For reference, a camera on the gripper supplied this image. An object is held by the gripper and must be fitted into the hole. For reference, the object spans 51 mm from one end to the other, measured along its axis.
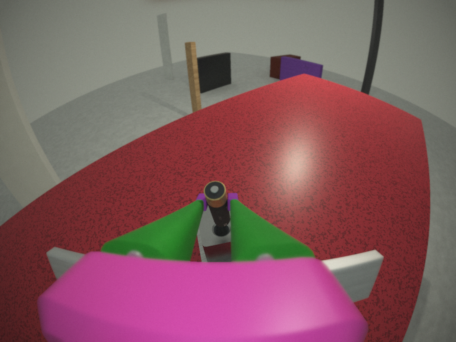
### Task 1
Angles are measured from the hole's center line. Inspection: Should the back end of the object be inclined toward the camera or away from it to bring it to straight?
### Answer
The back end should be inclined 13° away from the camera.

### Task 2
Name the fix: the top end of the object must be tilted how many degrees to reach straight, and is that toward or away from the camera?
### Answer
13 degrees away from the camera

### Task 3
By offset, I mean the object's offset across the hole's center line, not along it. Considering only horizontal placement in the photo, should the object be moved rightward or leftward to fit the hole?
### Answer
It should be moved leftward.

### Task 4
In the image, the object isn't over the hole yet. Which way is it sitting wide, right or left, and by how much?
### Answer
Right, 1.6 mm

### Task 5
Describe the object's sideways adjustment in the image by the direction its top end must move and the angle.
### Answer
Right, 4°

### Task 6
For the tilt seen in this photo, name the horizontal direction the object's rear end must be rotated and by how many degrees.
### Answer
Right, 4°

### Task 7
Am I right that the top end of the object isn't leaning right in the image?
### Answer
Yes

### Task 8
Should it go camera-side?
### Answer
No.

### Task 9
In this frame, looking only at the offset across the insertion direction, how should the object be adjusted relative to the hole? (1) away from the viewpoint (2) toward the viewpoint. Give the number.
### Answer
1

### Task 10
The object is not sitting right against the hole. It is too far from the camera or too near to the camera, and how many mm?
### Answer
Too near to the camera, by 2.9 mm.
